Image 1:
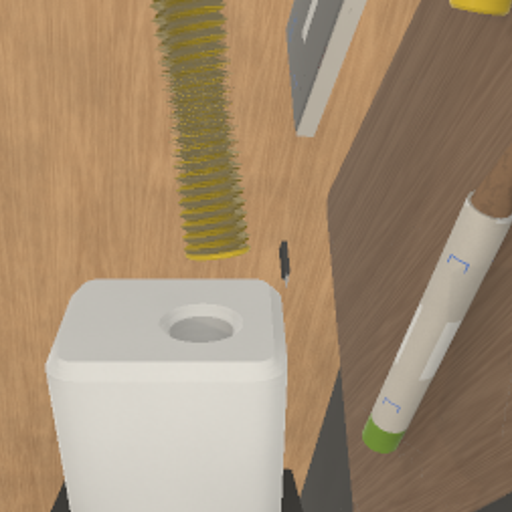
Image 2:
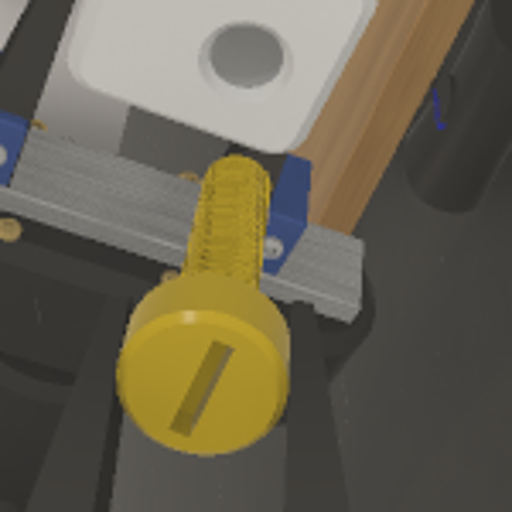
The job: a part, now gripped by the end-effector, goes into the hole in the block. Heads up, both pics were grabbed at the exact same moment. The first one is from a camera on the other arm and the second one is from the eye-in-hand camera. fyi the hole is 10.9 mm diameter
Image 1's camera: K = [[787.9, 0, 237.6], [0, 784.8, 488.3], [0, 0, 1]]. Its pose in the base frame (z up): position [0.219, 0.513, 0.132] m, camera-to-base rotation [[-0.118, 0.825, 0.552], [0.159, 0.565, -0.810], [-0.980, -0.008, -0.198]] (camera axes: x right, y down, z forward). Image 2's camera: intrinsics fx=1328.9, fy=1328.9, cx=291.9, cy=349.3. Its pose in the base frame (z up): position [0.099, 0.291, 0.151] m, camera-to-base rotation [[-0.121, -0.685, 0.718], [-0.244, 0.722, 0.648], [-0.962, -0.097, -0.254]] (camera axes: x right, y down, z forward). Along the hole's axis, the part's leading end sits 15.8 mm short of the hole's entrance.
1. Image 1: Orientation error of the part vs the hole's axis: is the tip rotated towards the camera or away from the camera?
Towards
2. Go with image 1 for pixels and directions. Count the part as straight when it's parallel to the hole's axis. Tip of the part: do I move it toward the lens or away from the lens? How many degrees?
Away from the lens, 13°
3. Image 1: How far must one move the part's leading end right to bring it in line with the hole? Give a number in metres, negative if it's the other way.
-0.0029
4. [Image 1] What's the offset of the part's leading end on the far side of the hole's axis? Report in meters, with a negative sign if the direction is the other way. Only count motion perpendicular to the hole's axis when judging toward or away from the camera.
-0.0099
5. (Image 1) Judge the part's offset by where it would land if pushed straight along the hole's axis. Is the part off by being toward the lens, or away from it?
Toward the lens, 9.9 mm.
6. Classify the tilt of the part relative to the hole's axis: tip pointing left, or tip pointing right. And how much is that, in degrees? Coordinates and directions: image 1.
6° right
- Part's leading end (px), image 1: (218, 254)
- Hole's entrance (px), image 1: (201, 322)
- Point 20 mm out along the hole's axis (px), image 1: (197, 202)
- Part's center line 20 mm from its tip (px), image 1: (199, 102)
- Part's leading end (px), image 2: (236, 185)
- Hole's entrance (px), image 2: (246, 63)
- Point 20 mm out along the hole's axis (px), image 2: (239, 145)
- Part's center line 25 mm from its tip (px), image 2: (222, 265)
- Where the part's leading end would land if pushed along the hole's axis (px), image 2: (242, 120)
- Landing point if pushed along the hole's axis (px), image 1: (219, 350)
